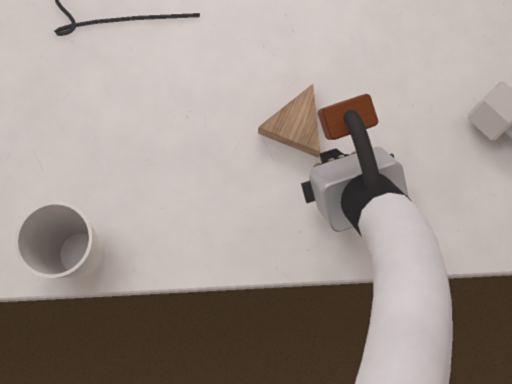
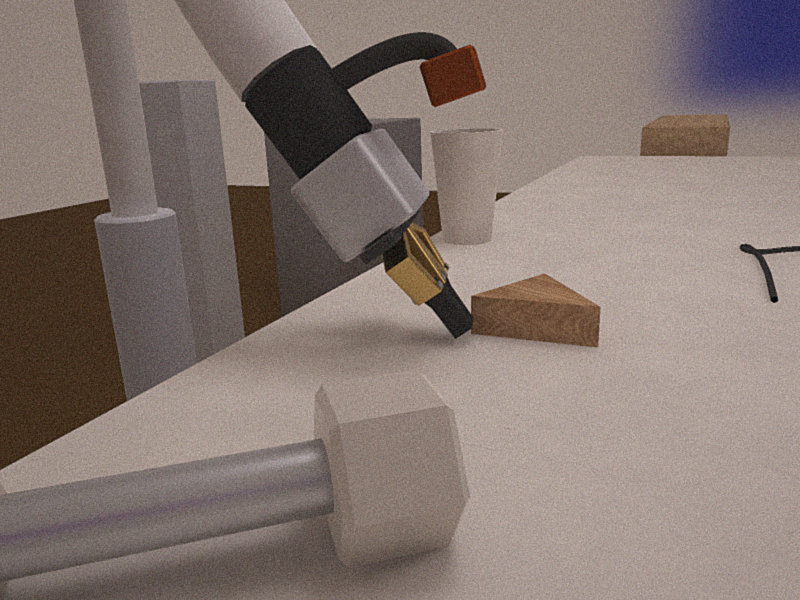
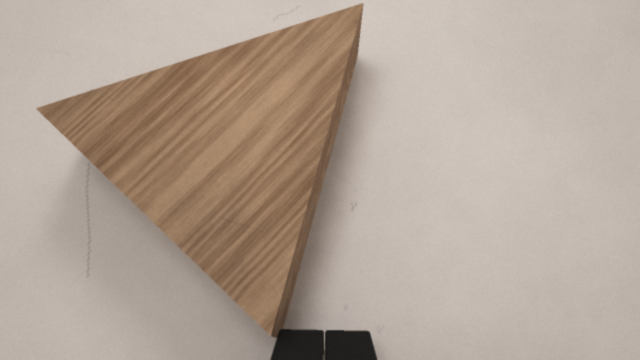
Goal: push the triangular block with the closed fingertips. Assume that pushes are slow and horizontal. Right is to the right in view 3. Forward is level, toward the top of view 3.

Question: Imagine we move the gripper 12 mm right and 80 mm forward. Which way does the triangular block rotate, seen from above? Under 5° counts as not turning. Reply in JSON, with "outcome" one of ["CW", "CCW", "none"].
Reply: {"outcome": "none"}

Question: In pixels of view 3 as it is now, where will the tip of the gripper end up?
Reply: [371, 33]
